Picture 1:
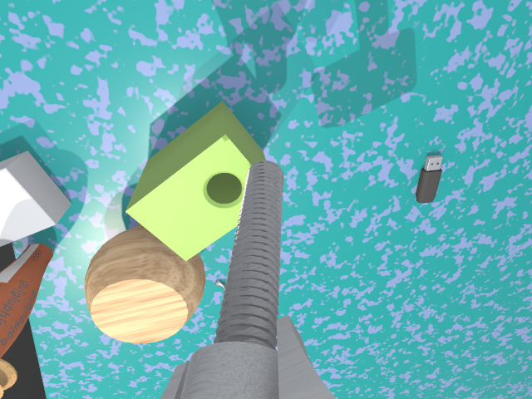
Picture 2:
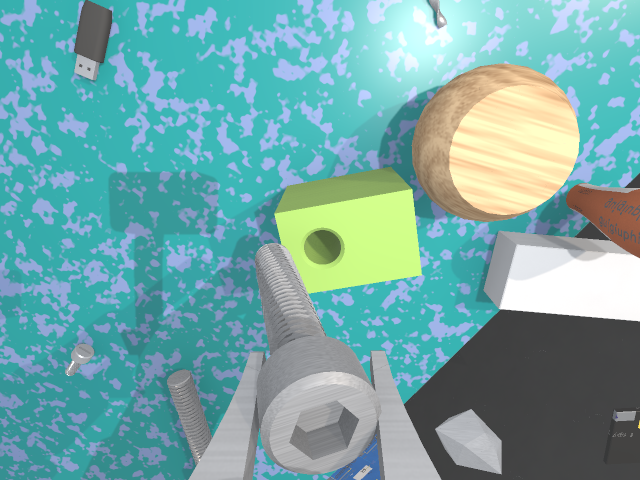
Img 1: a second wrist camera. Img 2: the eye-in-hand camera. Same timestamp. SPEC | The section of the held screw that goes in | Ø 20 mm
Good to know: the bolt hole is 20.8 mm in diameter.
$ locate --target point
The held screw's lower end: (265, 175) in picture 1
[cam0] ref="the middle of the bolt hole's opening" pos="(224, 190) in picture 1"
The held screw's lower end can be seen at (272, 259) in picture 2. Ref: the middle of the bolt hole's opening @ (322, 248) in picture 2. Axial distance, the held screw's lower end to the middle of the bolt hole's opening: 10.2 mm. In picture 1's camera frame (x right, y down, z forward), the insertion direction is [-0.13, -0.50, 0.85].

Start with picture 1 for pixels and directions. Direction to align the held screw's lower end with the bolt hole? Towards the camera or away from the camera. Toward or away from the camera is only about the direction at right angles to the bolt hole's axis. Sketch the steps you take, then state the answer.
Picture 1: tip at (265, 175), bolt hole at (224, 190)
Picture 2: tip at (272, 259), bolt hole at (322, 248)
Let g be the gap along the axis, d the offset away from picture 1's camera, and s the offset to the right in picture 1
s ≈ 24.2 mm
In picture 1 it looks -7.2 mm out along the axis: 0.48 g + 0.87 d - 0.12 s = -7.2
In picture 2 it looks 6.6 mm out along the axis: 0.36 g - 0.9 d - 0.27 s = 6.6
Solving: g = 10.1 mm, d = -10.5 mm
Answer: away

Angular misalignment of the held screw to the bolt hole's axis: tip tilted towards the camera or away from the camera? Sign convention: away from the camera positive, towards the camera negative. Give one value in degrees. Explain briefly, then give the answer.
If it were straight, the held screw would be seen about 27° from end-on
It's seen about 34° from end-on
Its tail end leans 34 - 27 = 7° away from the camera, so its tip points towards the camera
Answer: -7

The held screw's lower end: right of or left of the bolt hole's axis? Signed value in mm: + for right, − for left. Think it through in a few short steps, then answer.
Tip at (265, 175), bolt hole at (224, 190)
Gap along the axis ≈ 10.2 mm
Pushed straight in, it lands at (263, 167)
Its miss has a component of 42.0 px right
Scale that way ≈ 1.74 px/mm
Offset = 42.0 / 1.74 = 24.1 mm
Answer: 24.1
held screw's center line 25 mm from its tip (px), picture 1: (262, 203)
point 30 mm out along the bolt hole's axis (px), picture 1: (226, 218)
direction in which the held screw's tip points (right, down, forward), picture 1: [0.06, -0.61, 0.79]
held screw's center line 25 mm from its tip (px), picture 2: (278, 277)
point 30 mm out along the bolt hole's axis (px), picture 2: (321, 270)
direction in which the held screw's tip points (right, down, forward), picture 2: [-0.22, -0.30, 0.93]
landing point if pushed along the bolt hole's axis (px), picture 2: (275, 252)

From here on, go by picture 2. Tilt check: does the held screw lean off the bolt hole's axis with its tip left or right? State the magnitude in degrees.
left, 13°

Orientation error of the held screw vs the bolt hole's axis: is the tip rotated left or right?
left
